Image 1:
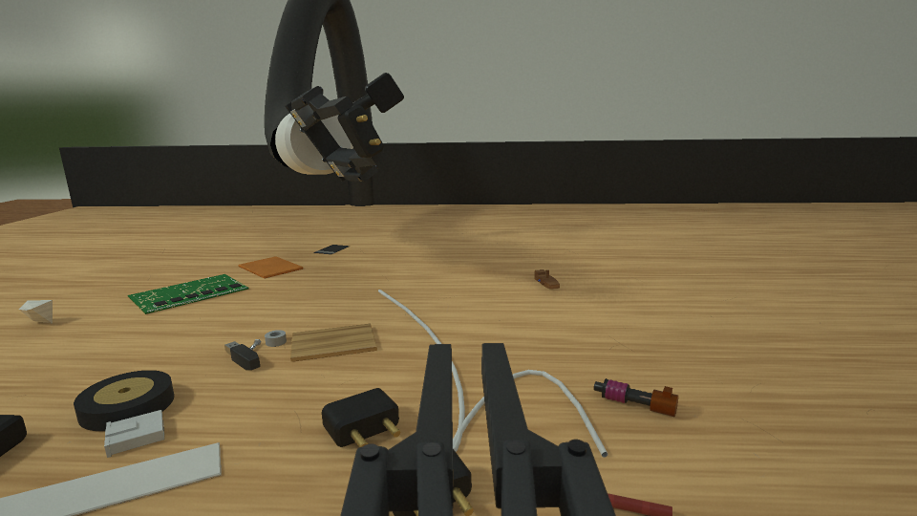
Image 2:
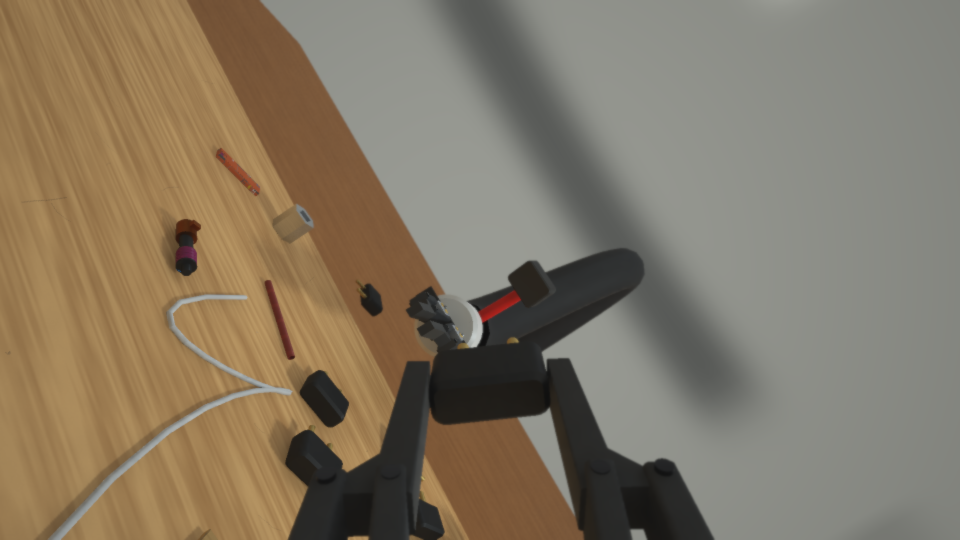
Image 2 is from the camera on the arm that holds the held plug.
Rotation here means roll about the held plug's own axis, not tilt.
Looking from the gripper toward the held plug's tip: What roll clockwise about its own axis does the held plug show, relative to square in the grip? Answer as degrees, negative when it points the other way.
-6.3

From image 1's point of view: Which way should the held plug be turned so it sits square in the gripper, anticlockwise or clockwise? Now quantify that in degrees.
Anticlockwise, 6.3°

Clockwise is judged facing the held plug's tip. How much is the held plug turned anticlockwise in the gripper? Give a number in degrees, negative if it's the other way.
-6.3
